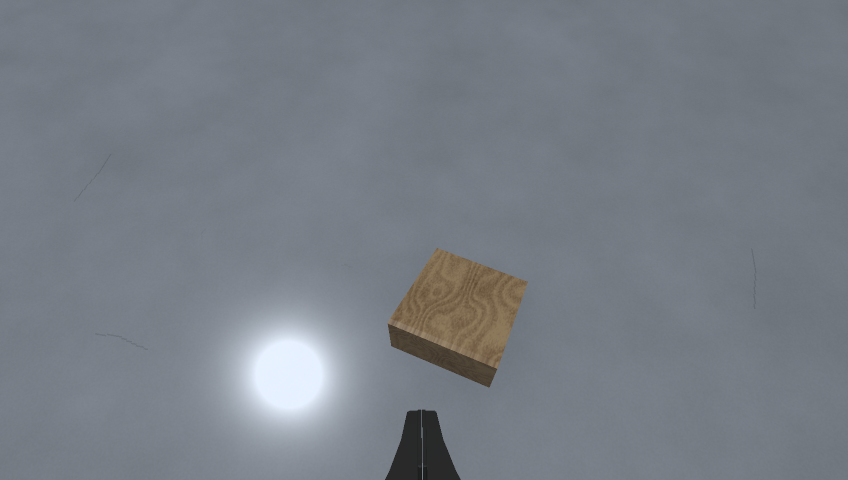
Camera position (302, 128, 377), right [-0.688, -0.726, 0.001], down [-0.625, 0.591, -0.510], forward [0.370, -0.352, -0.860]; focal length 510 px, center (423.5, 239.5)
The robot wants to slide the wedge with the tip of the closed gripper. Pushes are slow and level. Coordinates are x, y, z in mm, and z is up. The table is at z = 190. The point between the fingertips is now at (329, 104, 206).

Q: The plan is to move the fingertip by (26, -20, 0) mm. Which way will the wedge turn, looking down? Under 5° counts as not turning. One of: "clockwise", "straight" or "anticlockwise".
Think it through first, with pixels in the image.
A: The push goes from (421, 415) to (412, 321).
In the image, it goes mostly up.
The center of mass is at (456, 319). Projected to the push's height, it's at (458, 311).
The push's line passes left of the center of mass.
Pushing up, left of the center of mass, turns it clockwise.
Answer: clockwise

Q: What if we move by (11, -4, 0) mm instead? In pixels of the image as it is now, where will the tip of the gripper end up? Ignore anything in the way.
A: (409, 382)

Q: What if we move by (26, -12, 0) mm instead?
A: (395, 335)
